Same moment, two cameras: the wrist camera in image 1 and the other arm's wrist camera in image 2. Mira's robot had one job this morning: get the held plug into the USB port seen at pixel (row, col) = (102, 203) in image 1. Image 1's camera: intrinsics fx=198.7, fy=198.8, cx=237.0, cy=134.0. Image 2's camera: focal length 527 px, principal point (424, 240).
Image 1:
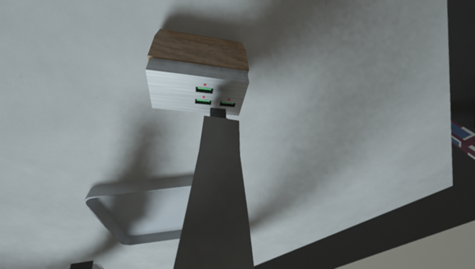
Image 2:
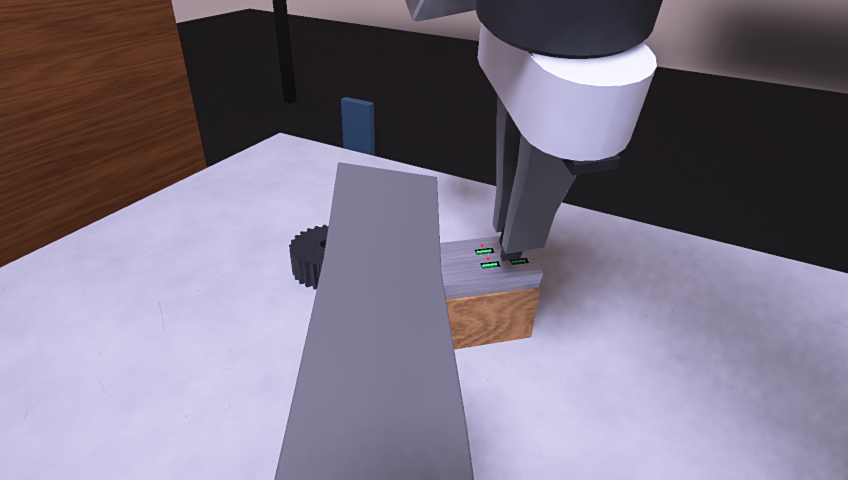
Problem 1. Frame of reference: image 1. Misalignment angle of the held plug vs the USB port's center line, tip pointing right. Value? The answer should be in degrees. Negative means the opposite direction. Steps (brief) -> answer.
Tip at (217, 110)
10 mm back along its center line: (218, 119)
If it were straight, that would be at (218, 119)
The difference has a component of 0.0 px right
At about 1.36 px/mm, that's 0.0 / 1.36 = 0.0 mm
Its back end leans asin(0.0 / 10) = 0° that way
Answer: 0
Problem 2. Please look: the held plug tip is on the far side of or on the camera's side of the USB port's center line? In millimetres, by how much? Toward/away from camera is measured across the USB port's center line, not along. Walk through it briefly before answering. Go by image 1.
Image 1: tip at (217, 110), USB port at (203, 102)
Image 2: tip at (510, 257), USB port at (490, 265)
Let g be the gap along the axis, d the offset away from image 1's camera, and s the offset to the right in image 1
s ≈ 11.2 mm
In image 1 it looks 5.3 mm out along the axis: 0.69 g + 0.73 d - 0.04 s = 5.3
In image 2 it looks 7.6 mm out along the axis: 0.68 g - 0.6 d + 0.41 s = 7.6
Solving: g = 6.2 mm, d = 2.0 mm
Answer: far side, 2.0 mm
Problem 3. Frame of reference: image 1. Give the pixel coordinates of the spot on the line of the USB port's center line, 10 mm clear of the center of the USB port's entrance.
(202, 111)
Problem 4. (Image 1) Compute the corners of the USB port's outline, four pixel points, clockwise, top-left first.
(195, 98), (211, 100), (210, 105), (194, 103)
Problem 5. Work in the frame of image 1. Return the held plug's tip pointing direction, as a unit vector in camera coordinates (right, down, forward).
[-0.08, -0.79, 0.61]
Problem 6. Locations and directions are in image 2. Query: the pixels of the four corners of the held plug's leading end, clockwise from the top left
(499, 255), (517, 253), (520, 259), (502, 261)
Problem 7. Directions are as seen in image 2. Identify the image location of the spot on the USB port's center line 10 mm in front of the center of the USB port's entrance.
(493, 254)
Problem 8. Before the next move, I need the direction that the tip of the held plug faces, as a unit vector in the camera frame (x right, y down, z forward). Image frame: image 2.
[-0.09, 0.69, 0.72]
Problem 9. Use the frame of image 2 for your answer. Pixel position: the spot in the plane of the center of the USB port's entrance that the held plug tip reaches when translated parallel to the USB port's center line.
(508, 264)
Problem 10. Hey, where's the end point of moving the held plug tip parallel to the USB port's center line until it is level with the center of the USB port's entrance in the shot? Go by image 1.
(217, 104)
